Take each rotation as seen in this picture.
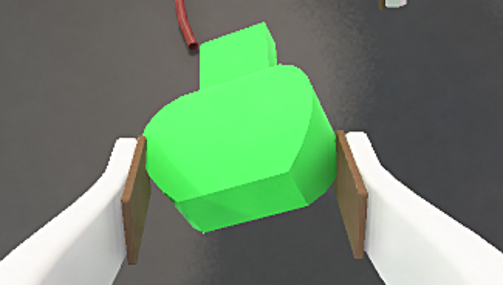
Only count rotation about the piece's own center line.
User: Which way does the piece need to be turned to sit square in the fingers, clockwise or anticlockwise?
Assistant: Clockwise

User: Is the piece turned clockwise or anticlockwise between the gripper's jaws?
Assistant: Anticlockwise

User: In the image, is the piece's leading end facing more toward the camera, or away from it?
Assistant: Away
